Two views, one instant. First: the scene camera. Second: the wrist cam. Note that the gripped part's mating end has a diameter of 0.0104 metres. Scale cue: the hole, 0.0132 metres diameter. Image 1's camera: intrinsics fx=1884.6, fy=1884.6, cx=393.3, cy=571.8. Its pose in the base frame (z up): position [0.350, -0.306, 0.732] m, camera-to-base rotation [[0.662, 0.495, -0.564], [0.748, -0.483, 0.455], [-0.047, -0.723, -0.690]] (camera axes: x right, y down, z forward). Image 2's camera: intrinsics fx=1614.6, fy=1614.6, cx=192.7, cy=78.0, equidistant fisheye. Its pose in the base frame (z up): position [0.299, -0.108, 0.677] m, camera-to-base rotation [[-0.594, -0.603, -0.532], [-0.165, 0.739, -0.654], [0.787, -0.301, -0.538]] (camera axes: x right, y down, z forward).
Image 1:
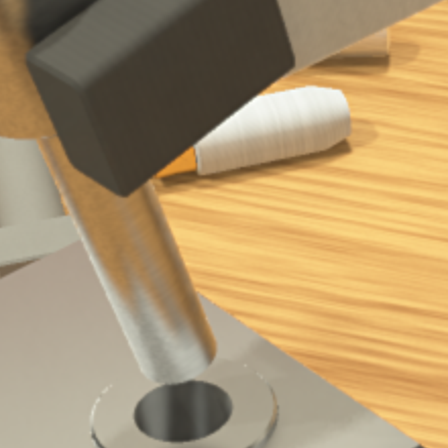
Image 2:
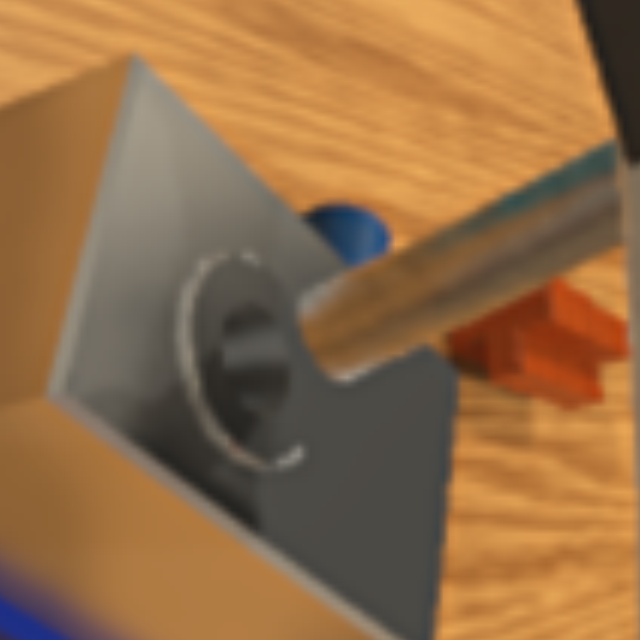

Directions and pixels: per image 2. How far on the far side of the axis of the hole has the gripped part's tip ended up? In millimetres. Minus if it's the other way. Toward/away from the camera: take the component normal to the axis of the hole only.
-0.7
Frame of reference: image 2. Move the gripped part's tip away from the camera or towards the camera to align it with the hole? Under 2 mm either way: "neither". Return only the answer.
neither
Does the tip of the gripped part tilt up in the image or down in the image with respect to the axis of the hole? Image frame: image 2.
Down
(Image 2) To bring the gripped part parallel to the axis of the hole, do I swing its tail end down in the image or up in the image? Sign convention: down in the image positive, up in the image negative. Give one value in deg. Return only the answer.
10
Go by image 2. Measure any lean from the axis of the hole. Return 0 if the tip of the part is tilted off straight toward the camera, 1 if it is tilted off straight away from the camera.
0
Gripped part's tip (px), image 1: (178, 354)
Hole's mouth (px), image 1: (183, 410)
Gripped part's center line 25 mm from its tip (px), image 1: (116, 210)
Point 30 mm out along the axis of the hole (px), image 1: (152, 217)
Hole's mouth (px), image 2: (257, 358)
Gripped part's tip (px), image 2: (324, 337)
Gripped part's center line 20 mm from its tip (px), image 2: (484, 259)
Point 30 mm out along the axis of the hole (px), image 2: (493, 296)
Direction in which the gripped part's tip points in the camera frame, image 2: [-0.80, 0.46, 0.38]
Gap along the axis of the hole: 9.7 mm
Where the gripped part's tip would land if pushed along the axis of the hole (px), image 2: (252, 356)
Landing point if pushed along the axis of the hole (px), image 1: (187, 412)
